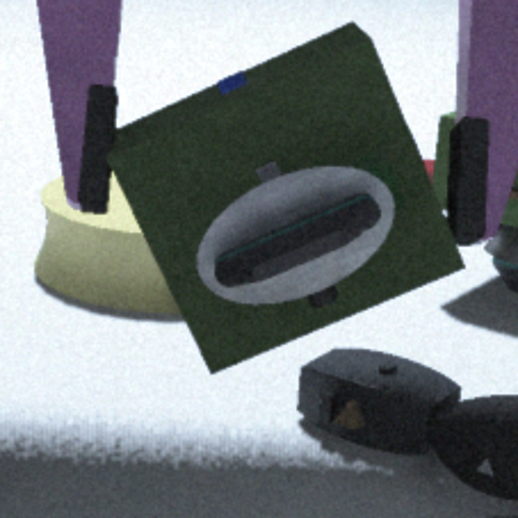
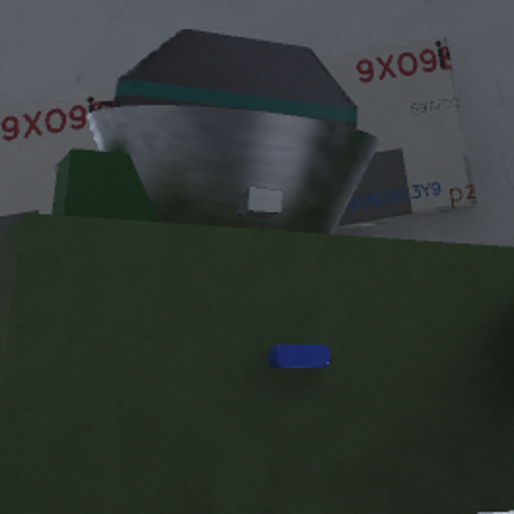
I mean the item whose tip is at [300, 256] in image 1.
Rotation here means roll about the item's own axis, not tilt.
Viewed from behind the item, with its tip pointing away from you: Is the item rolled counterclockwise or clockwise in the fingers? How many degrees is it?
30° clockwise
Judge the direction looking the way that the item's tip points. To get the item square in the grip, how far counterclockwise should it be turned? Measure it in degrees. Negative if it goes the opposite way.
30
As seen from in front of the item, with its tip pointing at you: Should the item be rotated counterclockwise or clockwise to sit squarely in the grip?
Clockwise
